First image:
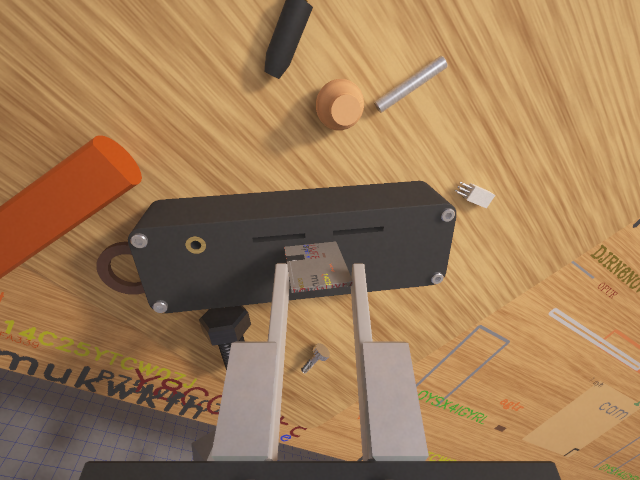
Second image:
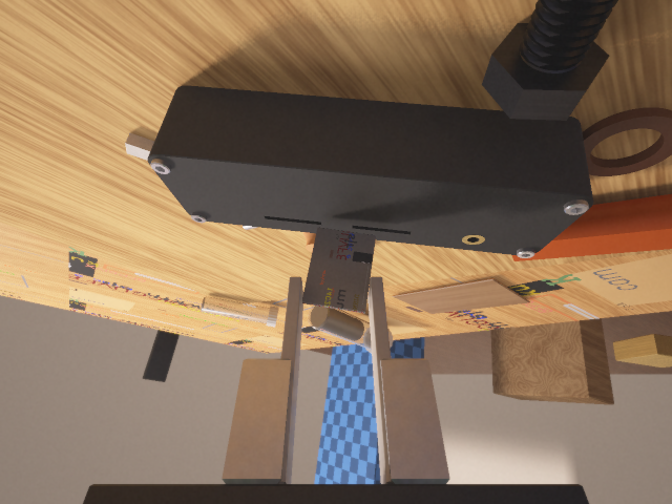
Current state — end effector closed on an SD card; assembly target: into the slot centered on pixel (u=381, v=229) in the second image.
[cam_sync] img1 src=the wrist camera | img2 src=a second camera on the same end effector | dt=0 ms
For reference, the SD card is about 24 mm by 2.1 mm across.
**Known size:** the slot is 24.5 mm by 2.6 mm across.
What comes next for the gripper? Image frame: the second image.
Shift the SD card 14 mm right and 3 mm farther from the camera. Then slide it straight in.

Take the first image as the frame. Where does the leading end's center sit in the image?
(310, 245)

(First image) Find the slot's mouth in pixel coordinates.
(279, 237)

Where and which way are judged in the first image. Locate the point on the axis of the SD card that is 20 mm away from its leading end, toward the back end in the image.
(317, 270)

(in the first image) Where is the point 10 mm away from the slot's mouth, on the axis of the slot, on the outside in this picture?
(279, 248)

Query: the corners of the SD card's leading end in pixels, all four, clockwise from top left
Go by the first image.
(284, 246), (336, 241), (336, 245), (284, 250)

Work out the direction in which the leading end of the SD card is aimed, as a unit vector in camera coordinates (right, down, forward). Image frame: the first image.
[-0.17, -0.48, 0.86]

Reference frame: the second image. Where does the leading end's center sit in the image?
(346, 232)

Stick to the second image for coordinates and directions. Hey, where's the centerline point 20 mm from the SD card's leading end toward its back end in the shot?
(338, 277)

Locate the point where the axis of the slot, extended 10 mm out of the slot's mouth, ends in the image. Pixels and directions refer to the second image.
(379, 251)

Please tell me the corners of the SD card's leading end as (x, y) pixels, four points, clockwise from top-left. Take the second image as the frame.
(317, 226), (376, 235), (375, 237), (317, 229)

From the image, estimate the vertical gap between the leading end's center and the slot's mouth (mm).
4

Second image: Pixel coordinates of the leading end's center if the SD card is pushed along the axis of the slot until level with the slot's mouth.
(348, 222)

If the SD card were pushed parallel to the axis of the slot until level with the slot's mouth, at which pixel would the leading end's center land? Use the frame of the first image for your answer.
(309, 241)
